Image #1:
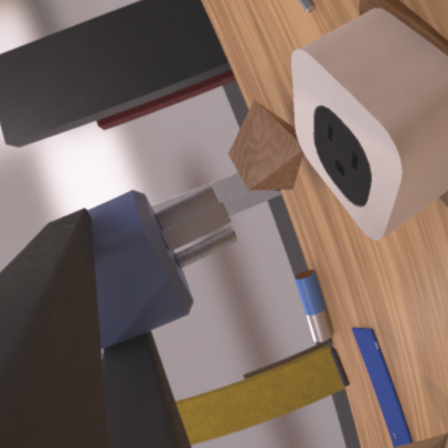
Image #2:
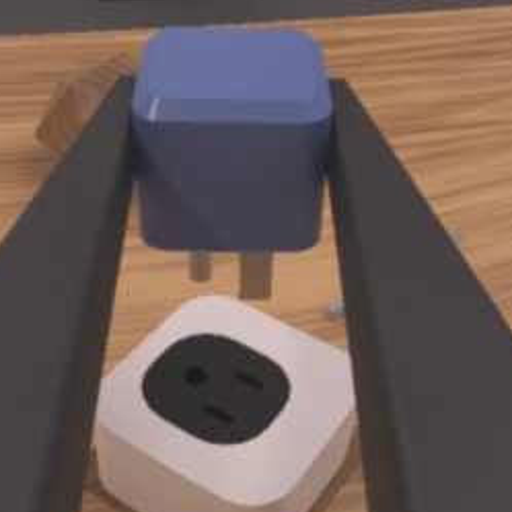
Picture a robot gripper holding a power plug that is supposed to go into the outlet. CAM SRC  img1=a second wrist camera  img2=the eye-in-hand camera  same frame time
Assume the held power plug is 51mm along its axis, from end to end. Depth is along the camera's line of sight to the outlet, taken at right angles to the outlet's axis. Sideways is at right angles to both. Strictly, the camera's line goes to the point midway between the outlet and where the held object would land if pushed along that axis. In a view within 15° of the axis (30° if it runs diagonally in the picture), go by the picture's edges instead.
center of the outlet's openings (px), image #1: (340, 157)
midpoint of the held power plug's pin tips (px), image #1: (227, 217)
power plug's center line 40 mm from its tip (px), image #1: (99, 276)
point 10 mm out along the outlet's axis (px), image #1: (313, 173)
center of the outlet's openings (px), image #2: (216, 386)
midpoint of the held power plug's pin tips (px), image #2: (229, 277)
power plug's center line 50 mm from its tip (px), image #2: (232, 67)
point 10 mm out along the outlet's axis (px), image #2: (218, 360)
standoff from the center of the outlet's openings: 38.8 mm
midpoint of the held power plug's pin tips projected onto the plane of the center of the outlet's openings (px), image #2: (220, 390)
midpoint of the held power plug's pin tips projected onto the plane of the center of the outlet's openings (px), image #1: (341, 155)
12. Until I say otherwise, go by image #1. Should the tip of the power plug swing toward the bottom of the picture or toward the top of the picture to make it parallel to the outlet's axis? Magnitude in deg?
down, 1.3 degrees
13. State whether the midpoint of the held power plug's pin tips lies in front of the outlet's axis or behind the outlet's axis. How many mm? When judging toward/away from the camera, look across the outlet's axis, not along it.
in front, 1.4 mm
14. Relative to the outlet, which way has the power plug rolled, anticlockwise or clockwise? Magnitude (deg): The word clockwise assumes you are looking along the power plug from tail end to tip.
anticlockwise, 32.8 degrees
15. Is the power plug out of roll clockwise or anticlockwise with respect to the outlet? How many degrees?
anticlockwise, 32.8 degrees
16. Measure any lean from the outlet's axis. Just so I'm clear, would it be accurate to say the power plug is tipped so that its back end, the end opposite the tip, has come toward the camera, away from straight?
No
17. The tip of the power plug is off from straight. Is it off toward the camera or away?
toward
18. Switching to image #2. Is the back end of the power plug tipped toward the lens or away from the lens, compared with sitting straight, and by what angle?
Away from the lens, 1.5°
